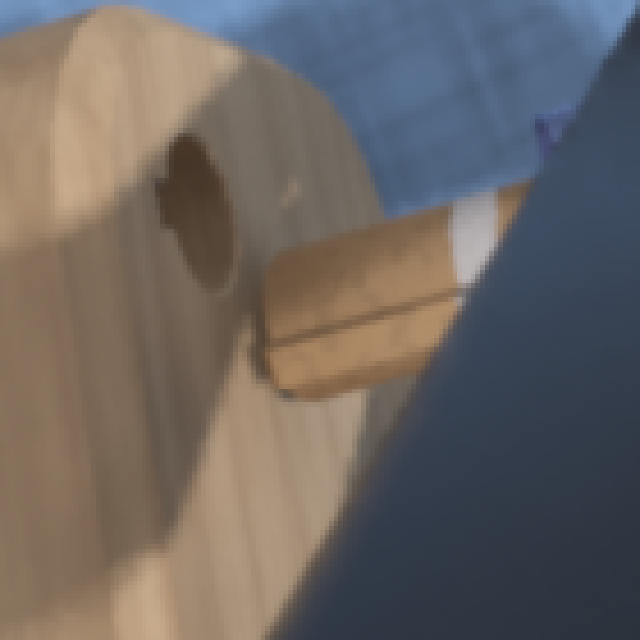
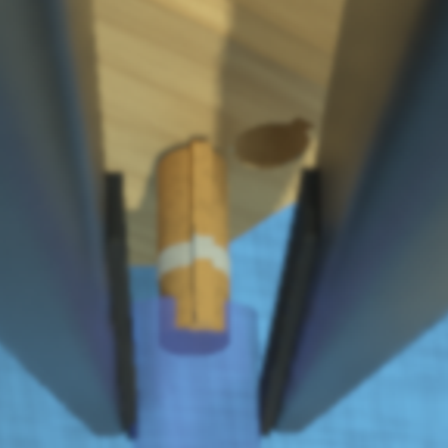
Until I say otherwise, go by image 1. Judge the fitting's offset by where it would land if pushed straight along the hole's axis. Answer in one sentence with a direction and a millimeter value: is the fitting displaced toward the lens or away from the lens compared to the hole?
It is displaced 4.8 mm away from the lens.
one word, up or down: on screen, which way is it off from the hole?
down
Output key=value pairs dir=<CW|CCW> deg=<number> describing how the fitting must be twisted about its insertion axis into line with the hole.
dir=CW deg=27
